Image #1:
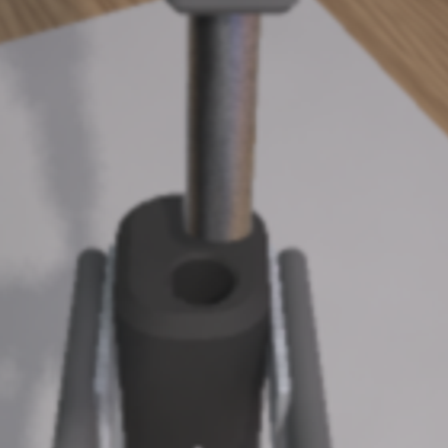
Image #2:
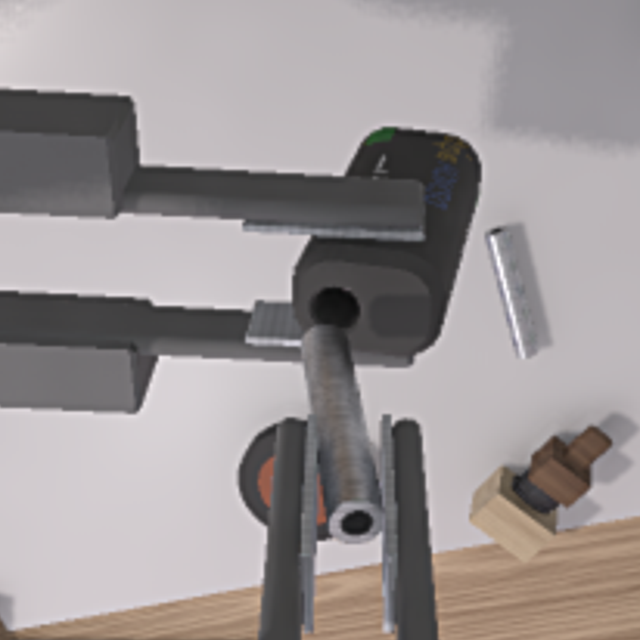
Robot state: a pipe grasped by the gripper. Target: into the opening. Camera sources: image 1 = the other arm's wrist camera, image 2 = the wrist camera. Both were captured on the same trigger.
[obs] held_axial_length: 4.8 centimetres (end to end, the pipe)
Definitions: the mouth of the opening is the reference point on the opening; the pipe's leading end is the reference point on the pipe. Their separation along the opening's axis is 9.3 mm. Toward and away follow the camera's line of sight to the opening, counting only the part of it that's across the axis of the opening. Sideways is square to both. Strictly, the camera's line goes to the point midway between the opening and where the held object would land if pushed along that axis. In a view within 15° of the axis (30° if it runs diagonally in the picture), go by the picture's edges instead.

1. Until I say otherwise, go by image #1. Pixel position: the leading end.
x=217, y=227

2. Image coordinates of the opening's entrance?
x=202, y=278

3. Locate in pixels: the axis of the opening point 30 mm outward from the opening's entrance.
x=203, y=95

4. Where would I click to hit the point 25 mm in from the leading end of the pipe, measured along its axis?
x=223, y=33

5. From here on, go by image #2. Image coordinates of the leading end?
x=324, y=345

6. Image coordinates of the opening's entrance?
x=335, y=310

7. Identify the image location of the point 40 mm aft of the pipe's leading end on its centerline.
x=350, y=487

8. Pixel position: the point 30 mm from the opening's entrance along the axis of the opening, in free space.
x=296, y=399

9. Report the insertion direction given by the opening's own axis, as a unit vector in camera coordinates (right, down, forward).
[0.16, -0.60, 0.78]

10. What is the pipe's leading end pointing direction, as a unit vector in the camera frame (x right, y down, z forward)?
[-0.15, -0.63, 0.77]

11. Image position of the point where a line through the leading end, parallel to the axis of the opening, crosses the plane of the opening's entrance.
x=336, y=319

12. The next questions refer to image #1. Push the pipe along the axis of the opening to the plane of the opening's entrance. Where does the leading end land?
x=216, y=278

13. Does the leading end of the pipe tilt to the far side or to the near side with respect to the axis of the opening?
Near side

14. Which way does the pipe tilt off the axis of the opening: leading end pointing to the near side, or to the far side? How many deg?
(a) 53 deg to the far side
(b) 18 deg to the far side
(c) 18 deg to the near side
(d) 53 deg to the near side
c

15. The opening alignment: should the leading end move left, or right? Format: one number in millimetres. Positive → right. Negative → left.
-2.0

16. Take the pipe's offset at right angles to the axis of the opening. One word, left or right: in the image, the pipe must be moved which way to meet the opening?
left

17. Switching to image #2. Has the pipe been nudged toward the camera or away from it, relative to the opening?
Away from it
